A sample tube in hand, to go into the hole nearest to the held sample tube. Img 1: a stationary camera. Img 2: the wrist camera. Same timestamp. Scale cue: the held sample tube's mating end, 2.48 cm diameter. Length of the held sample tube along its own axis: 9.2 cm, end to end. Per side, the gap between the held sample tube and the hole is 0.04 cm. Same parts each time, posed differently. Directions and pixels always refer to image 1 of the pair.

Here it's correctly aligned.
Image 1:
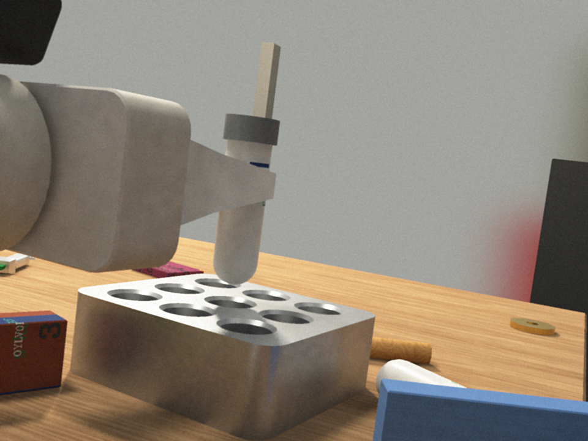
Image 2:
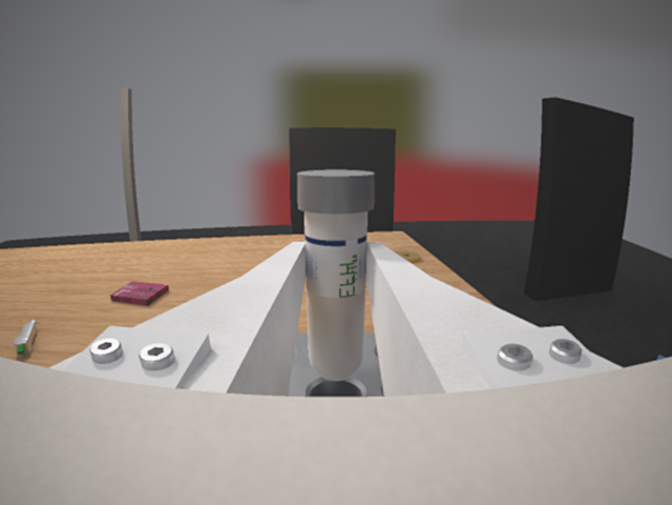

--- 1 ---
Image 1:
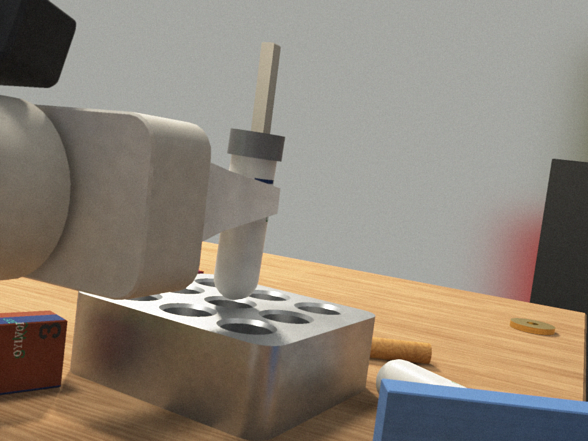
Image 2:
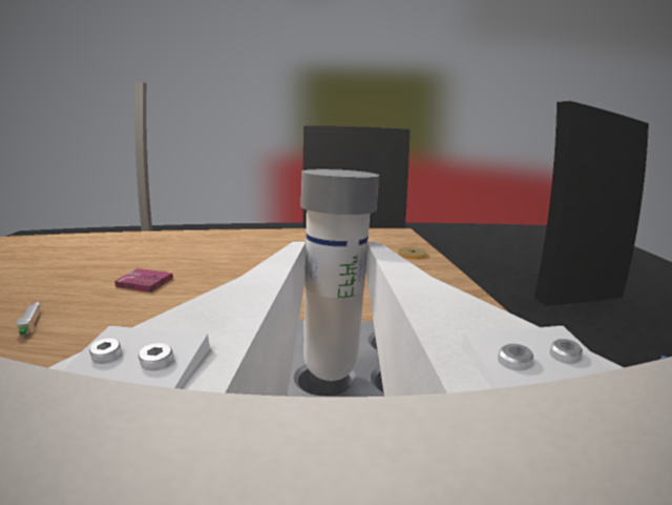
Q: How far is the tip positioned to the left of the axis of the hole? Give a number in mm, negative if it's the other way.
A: -1.3
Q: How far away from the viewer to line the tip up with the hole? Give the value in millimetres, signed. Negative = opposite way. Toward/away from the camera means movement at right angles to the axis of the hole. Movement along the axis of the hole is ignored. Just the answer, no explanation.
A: 2.7
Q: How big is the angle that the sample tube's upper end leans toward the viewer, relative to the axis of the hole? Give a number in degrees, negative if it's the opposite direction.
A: 1

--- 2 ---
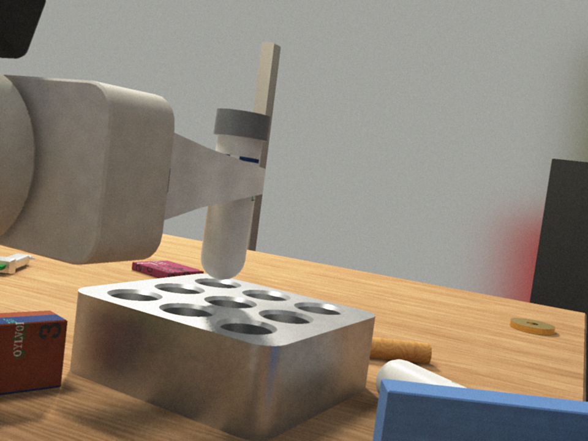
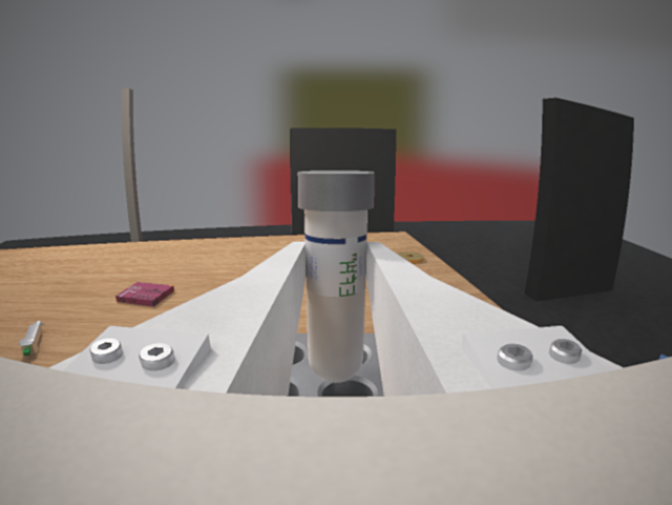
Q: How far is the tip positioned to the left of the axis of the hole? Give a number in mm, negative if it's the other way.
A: 7.3
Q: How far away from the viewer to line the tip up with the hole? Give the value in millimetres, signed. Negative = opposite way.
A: 0.3
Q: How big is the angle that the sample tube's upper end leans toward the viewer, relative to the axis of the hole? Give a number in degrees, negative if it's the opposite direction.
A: -2

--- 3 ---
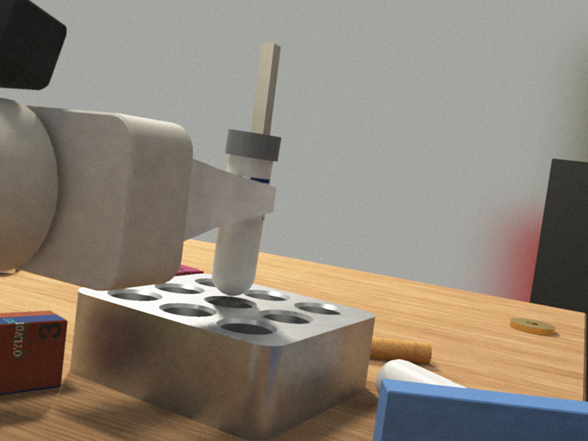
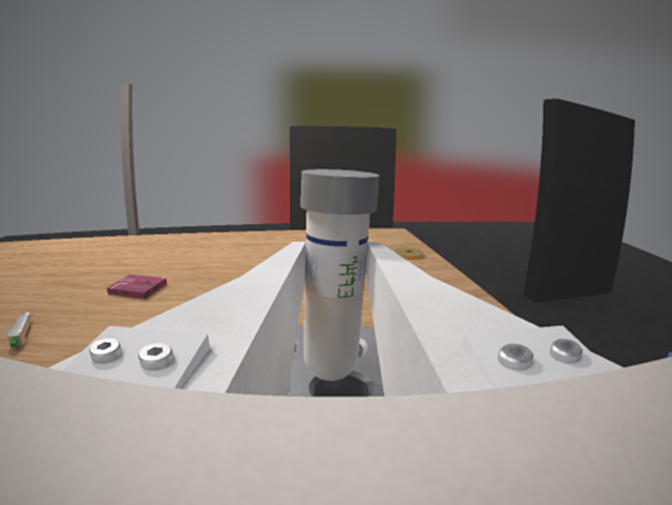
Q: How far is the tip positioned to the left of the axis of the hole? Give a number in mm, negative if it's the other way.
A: 0.6
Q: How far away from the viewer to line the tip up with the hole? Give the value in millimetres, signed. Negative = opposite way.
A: -8.2
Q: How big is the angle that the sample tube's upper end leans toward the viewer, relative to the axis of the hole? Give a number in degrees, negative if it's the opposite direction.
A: 1

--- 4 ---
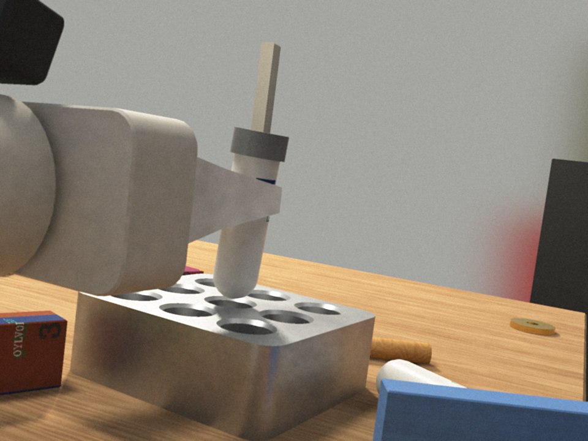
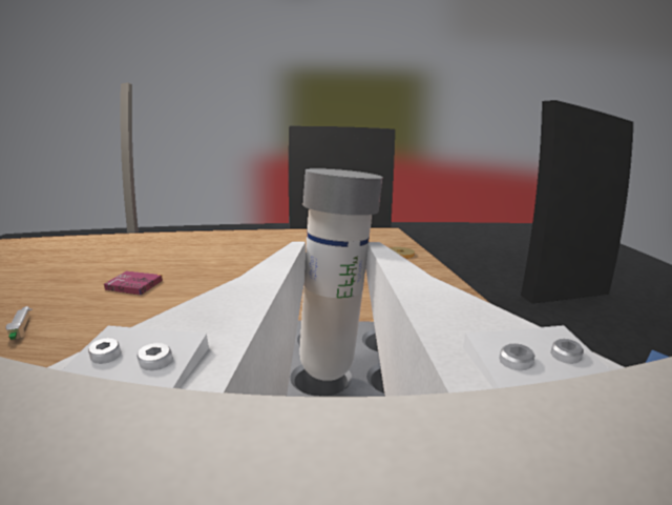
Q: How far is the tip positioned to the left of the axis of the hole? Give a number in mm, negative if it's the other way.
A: -0.4
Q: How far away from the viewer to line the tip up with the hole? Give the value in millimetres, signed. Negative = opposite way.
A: 3.0
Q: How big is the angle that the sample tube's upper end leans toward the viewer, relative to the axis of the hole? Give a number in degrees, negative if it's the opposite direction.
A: 2

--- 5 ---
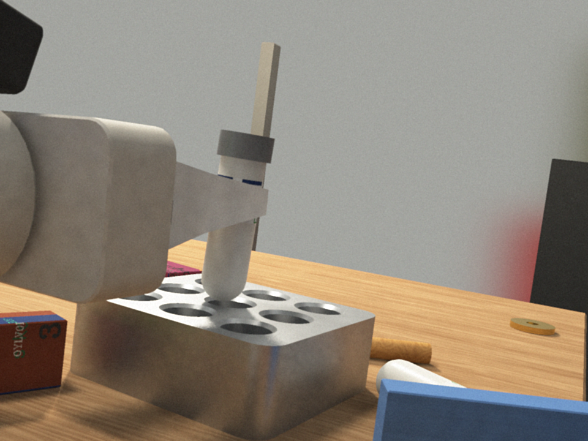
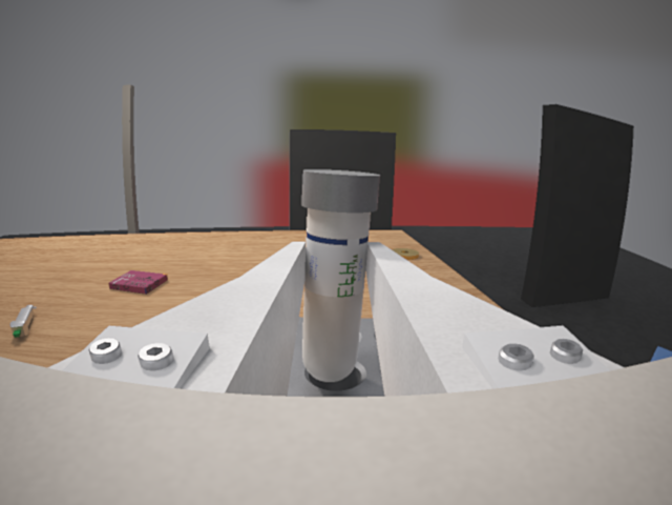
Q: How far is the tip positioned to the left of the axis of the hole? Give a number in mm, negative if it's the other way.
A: 5.6
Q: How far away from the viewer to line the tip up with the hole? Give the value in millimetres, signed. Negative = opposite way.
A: 2.3
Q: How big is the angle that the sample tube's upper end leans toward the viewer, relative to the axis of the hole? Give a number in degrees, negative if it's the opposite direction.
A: 0
